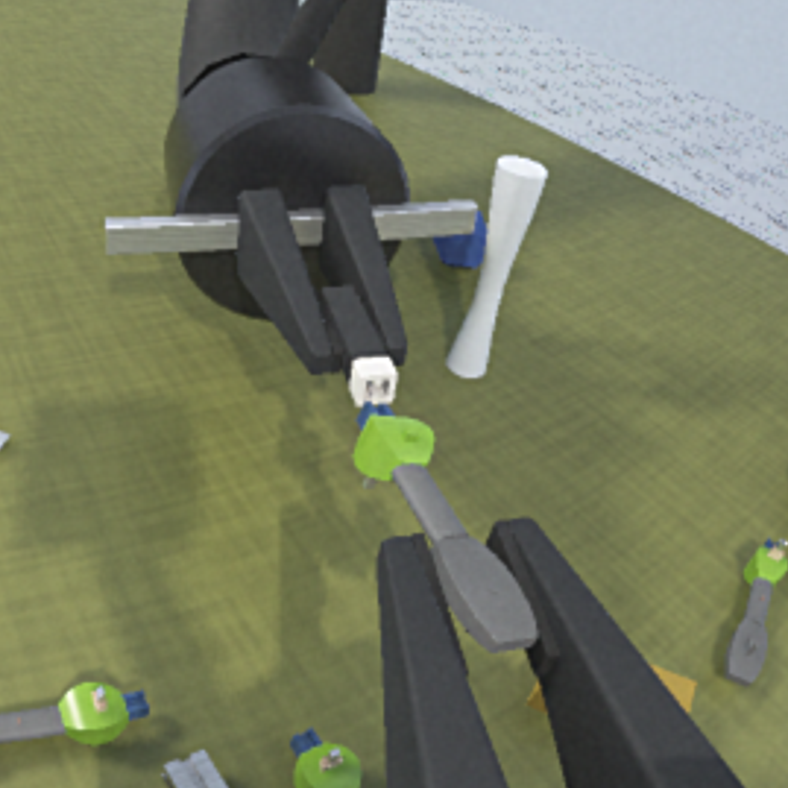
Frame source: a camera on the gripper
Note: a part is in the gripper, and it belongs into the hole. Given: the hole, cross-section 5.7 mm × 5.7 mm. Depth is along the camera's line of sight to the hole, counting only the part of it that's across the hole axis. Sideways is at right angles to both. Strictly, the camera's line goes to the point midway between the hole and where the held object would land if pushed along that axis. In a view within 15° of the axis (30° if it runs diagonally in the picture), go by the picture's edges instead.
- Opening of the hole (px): (376, 389)
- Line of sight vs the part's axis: 44 degrees
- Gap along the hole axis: 10 mm
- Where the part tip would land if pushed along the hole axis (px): (358, 381)

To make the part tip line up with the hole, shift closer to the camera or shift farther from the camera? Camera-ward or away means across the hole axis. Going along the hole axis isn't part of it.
Farther

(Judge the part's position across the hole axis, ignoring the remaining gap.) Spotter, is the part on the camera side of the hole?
Yes

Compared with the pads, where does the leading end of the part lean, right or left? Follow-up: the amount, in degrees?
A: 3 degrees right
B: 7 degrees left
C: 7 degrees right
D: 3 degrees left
B

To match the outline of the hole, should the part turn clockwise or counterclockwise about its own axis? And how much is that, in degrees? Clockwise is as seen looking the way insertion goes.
Hard to tell from this view: probably between 5 degrees counterclockwise and 47 degrees counterclockwise. A closer look or another angle would help.

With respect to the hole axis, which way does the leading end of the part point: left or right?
Left

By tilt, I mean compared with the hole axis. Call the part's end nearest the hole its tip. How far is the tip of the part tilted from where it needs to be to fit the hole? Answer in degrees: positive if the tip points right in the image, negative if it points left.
-6°

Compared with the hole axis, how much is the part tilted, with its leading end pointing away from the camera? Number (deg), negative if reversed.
+1

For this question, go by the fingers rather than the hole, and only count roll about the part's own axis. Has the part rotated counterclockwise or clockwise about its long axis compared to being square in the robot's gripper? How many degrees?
Hard to tell from this view: somewhere between 49 degrees clockwise and 7 degrees clockwise. A closer look or another angle would help.

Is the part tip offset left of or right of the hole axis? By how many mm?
3 mm left

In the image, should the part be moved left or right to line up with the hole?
Right
